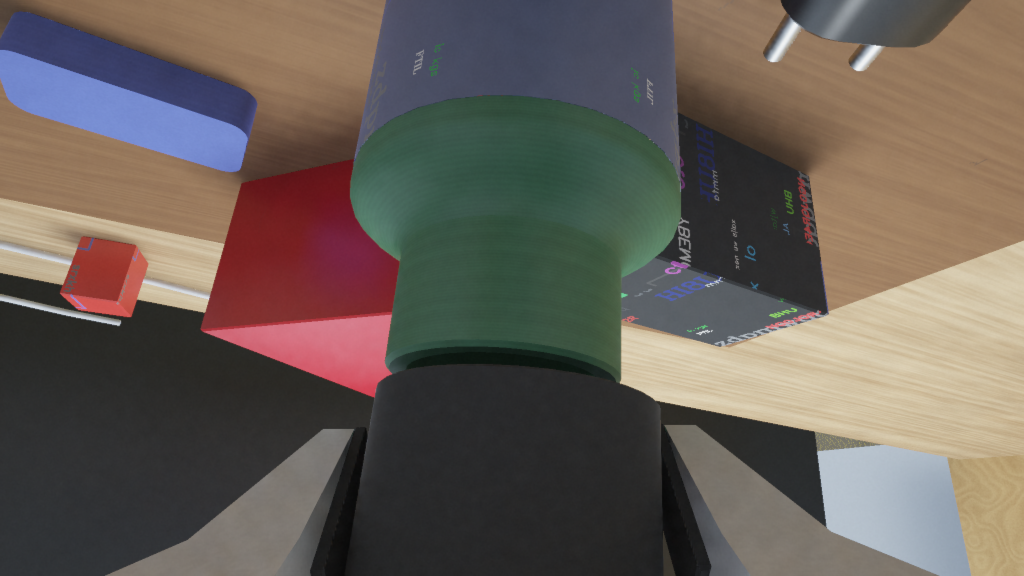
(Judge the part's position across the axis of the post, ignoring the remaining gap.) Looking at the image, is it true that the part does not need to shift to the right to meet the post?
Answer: Yes
